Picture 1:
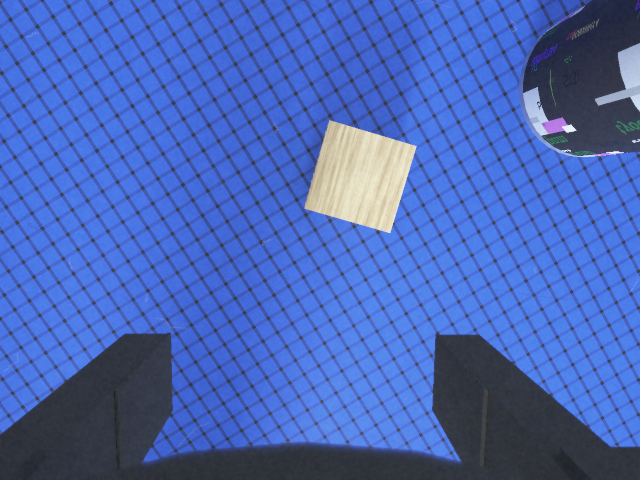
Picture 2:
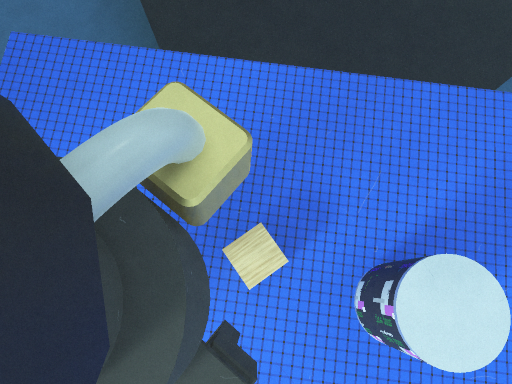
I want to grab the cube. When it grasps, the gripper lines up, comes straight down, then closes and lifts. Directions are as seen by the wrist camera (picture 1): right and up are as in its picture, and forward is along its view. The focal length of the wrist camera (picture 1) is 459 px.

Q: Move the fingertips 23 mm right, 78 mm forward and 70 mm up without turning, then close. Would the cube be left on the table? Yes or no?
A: No

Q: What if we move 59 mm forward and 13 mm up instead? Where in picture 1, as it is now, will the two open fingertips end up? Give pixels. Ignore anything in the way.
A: [217, 301] and [399, 302]

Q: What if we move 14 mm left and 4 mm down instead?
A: [122, 386] and [384, 386]
